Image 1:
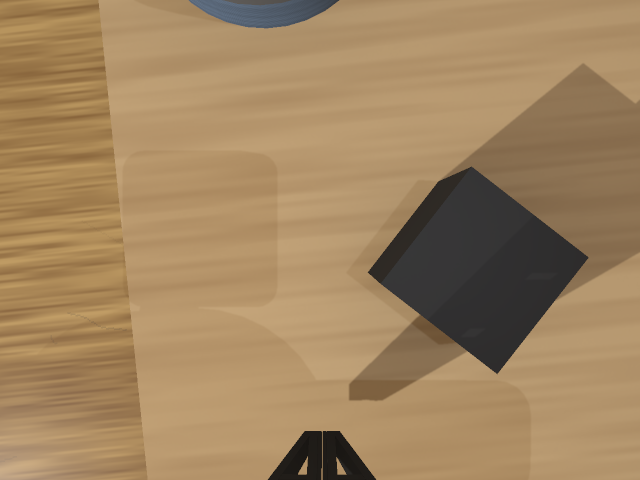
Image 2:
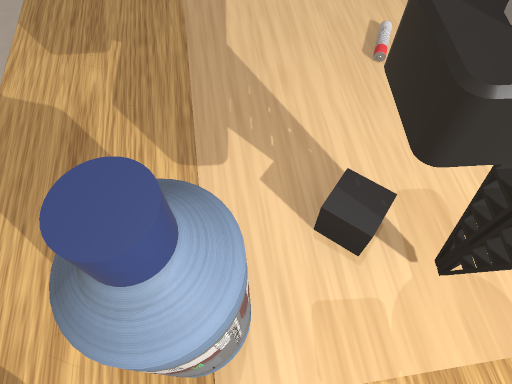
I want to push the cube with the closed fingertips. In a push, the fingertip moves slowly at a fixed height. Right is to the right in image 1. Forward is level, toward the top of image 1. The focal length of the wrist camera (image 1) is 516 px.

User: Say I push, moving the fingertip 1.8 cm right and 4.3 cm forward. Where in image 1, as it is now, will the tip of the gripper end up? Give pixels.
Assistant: [392, 274]

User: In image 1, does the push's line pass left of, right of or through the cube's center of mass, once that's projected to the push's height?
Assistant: Left of it

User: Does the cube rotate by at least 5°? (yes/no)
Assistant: yes

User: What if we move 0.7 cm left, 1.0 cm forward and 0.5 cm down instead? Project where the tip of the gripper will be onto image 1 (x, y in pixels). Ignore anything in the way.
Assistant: [298, 394]

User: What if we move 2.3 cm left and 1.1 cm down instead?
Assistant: [241, 424]

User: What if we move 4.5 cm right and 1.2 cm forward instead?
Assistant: [493, 393]
